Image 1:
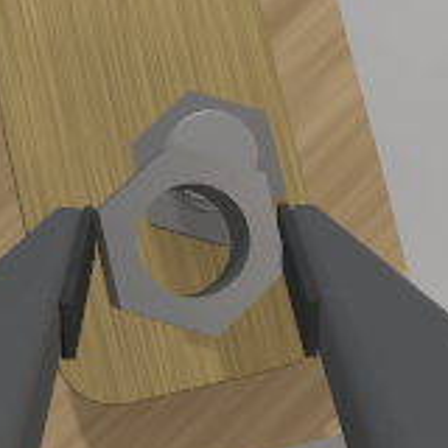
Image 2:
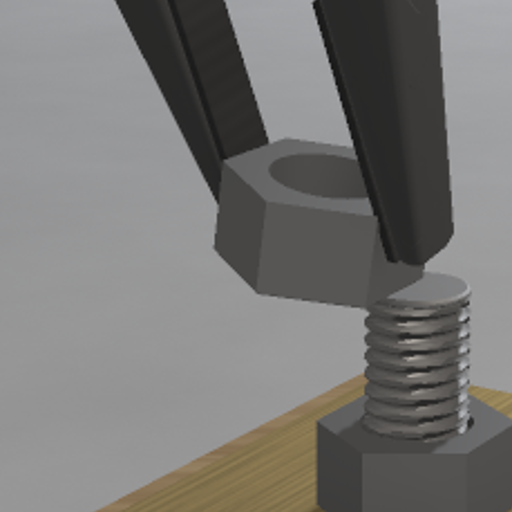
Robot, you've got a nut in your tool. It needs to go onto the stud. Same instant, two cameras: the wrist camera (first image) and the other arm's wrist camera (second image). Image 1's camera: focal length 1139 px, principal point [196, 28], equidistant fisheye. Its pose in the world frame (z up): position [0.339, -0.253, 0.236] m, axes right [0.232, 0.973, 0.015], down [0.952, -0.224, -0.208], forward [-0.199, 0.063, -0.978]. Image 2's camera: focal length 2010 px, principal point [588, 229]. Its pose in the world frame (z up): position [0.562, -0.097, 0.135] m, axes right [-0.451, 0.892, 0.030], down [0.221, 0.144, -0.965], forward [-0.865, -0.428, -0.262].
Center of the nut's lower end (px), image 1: [178, 243]
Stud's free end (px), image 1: [211, 156]
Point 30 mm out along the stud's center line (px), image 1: [217, 135]
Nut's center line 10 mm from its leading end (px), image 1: [189, 241]
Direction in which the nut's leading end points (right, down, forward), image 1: [-0.19, 0.21, 0.96]
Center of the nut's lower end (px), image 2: [318, 265]
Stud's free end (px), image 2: [417, 285]
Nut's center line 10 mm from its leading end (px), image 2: [326, 199]
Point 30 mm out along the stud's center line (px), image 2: [419, 82]
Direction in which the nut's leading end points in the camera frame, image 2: [-0.17, 0.92, 0.36]
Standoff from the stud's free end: 4.8 mm
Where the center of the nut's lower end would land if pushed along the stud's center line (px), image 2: [318, 298]
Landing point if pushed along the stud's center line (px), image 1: [178, 243]
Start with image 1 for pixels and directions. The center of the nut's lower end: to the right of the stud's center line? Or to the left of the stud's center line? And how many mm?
5.4 mm left
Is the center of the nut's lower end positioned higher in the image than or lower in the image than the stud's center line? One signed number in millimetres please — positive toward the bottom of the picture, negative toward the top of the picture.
14.4
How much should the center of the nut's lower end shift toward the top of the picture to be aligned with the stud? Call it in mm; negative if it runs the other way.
14.4
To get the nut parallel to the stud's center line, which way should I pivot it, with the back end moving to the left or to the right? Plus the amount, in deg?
10 degrees left
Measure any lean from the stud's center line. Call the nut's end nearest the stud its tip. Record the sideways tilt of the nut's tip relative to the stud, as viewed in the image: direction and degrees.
Left, 10°
